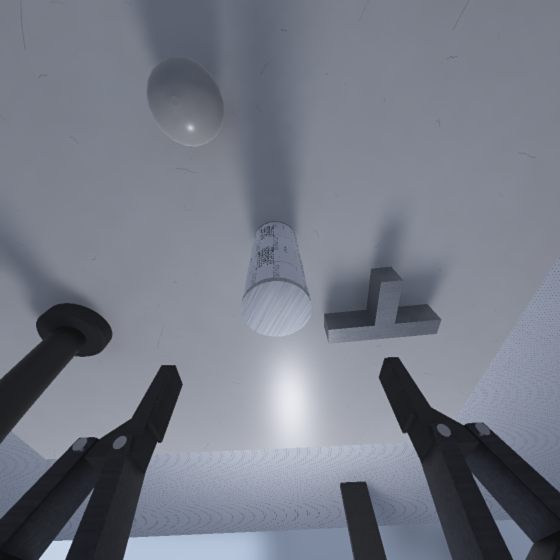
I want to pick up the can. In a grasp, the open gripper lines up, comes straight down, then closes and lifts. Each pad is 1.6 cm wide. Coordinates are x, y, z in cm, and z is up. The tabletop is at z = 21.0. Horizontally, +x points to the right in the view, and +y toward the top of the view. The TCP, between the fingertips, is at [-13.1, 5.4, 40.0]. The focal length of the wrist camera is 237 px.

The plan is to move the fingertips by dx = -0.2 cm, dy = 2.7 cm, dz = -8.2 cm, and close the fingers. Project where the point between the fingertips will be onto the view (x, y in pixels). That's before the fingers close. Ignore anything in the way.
[275, 258]

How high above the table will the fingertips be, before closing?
10.8 cm

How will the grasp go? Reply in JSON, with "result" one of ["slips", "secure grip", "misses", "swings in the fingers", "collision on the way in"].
{"result": "slips"}
